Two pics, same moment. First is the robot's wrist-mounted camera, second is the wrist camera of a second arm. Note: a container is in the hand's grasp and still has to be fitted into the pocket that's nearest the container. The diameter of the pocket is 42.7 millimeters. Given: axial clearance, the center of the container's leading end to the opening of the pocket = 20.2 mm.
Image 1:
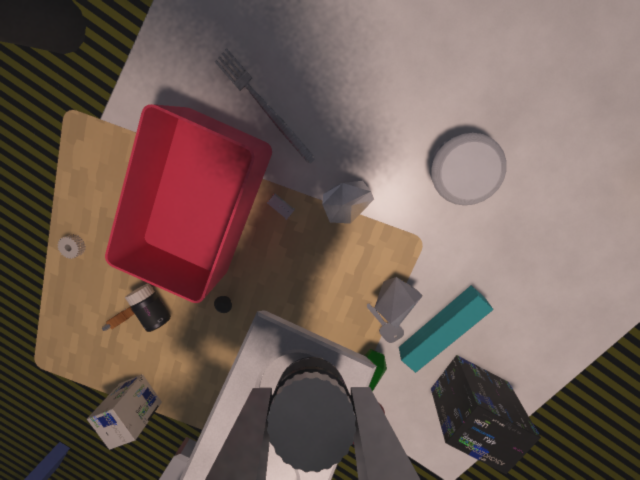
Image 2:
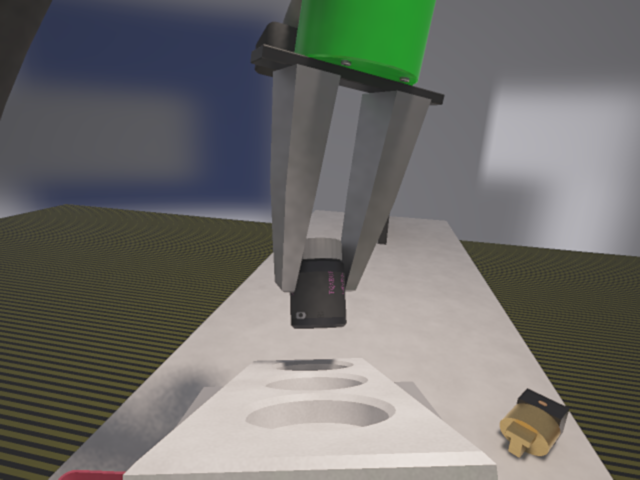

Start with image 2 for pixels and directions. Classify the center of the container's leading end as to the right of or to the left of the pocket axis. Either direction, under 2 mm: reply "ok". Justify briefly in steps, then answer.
Leading end at [318, 327], pocket at [312, 365]
Gap along the axis ≈ 20.2 mm
Pushed straight in, it lands at [319, 363]
Its miss has a component of 7.6 px right
Scale that way ≈ 1.74 px/mm
Offset = 7.6 / 1.74 = 4.4 mm
=> right
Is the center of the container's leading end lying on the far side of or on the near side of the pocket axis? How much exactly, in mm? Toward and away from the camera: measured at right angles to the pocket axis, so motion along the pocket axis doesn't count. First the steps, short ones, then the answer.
Image 2: leading end at [318, 327], pocket at [312, 365]
Image 1: leading end at [311, 391], pocket at [297, 393]
Let g be the gap along the axis, d the offset away from image 2's camera, and s the offset to the right in image 2
s ≈ 4.4 mm
In image 2 it looks 21.0 mm out along the axis: 0.99 g + 0.12 d = 21.0
In image 1 it looks -1.6 mm out along the axis: 0.22 g - 0.92 d + 0.32 s = -1.6
Solving: g = 20.2 mm, d = 8.1 mm
=> far side, 8.1 mm
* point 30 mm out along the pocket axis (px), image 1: [295, 409]
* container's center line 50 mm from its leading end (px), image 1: [311, 422]
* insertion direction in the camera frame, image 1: [0.00, 0.16, 0.99]
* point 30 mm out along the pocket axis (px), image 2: [310, 311]
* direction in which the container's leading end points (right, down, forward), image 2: [0.04, 0.98, -0.19]
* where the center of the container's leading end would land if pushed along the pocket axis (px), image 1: [310, 383]
